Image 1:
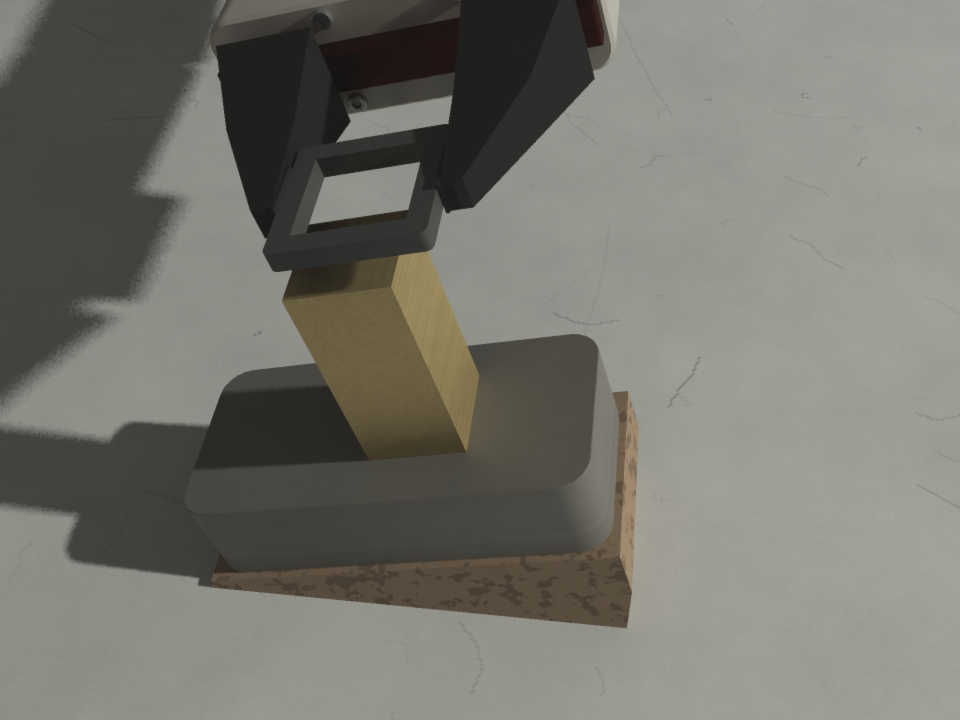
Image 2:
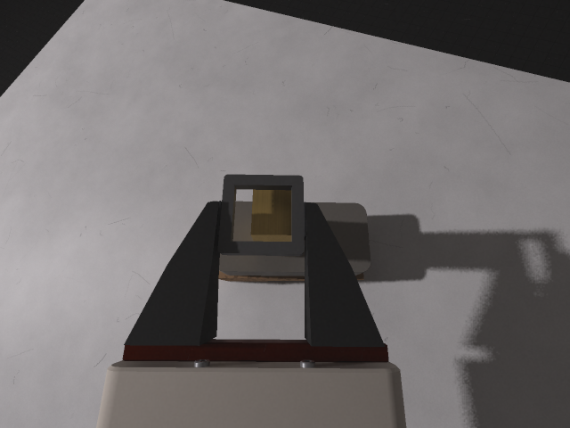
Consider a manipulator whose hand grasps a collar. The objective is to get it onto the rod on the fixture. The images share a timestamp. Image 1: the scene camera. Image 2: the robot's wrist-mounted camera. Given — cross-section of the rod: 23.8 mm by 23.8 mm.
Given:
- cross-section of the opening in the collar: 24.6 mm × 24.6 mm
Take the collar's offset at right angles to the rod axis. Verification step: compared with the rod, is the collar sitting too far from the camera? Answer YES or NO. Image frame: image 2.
NO
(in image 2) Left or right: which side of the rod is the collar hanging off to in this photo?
left
